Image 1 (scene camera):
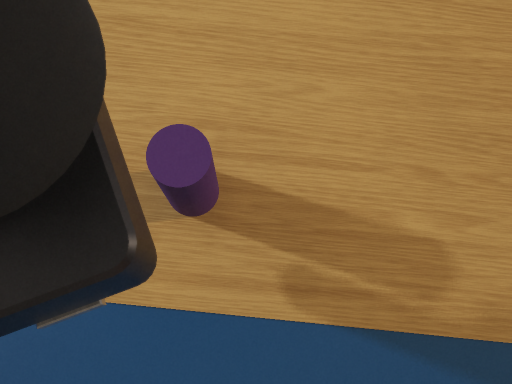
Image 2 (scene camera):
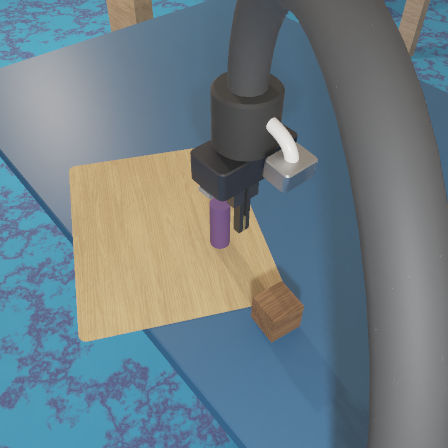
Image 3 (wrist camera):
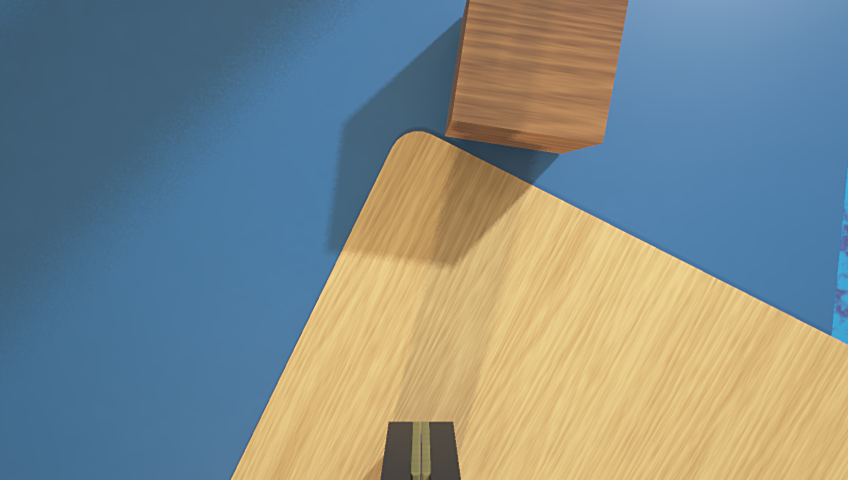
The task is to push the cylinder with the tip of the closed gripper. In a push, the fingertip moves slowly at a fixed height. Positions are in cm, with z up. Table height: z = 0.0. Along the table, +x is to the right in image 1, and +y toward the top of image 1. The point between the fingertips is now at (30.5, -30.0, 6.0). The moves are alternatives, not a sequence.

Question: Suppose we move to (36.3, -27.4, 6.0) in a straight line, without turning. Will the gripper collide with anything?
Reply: Yes

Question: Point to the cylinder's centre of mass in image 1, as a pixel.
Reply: (186, 175)

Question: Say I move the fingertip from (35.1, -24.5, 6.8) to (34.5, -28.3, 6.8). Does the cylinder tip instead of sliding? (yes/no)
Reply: yes
